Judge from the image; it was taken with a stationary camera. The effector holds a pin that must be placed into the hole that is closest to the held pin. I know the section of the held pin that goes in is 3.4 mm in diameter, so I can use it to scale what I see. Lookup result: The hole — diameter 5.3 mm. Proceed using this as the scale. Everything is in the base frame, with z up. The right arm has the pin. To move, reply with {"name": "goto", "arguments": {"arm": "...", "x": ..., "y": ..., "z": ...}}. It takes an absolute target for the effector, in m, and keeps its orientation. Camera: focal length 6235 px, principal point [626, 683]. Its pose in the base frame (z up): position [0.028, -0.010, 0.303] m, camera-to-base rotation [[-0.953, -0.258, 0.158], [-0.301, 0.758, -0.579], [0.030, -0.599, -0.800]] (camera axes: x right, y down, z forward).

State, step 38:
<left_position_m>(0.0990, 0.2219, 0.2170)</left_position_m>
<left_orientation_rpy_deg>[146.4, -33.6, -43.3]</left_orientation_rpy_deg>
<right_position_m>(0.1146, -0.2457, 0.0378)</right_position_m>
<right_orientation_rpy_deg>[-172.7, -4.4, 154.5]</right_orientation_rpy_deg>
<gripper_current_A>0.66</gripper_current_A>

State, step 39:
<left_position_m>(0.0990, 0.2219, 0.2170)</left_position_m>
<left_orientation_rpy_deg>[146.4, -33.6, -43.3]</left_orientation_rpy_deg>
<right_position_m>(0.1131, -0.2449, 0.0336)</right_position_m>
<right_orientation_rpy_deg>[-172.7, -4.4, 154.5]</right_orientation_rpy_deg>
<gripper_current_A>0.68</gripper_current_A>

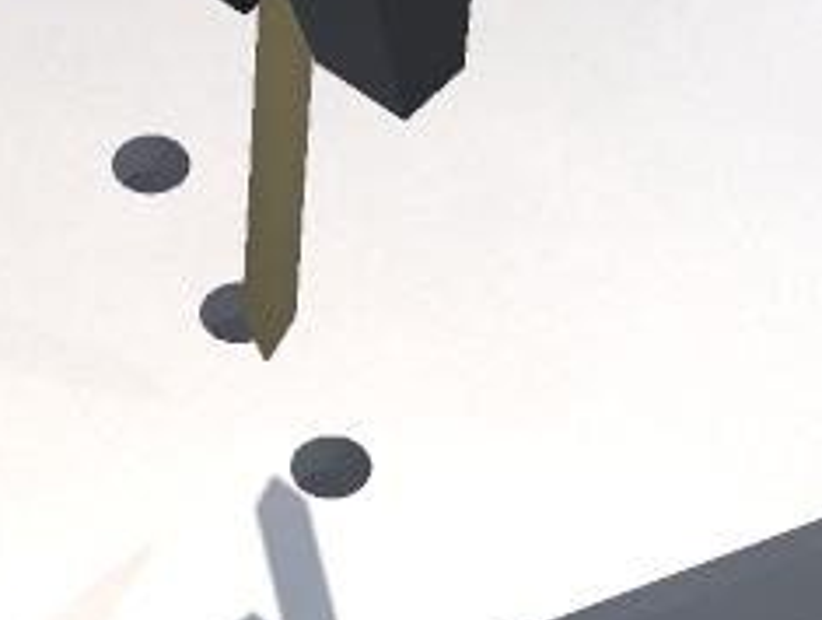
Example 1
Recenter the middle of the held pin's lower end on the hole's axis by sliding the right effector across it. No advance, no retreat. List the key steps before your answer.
Now at (0.1131, -0.2449, 0.0336)
Move by (-0.0046, 0.0009, 0.0000)
x: 0.1131 - 0.0046 = 0.1085
y: -0.2449 + 0.0009 = -0.2440
z: 0.0336 + 0.0000 = 0.0336
So: {"name": "goto", "arguments": {"arm": "right", "x": 0.1085, "y": -0.2440, "z": 0.0336}}

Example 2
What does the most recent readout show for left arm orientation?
[146.4, -33.6, -43.3]

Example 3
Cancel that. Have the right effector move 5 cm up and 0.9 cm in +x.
{"name": "goto", "arguments": {"arm": "right", "x": 0.1221, "y": -0.2449, "z": 0.0836}}

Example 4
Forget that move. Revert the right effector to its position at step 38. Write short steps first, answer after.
Now at (0.1131, -0.2449, 0.0336)
Move by (0.0015, -0.0008, 0.0042)
x: 0.1131 + 0.0015 = 0.1146
y: -0.2449 - 0.0008 = -0.2457
z: 0.0336 + 0.0042 = 0.0378
So: {"name": "goto", "arguments": {"arm": "right", "x": 0.1146, "y": -0.2457, "z": 0.0378}}
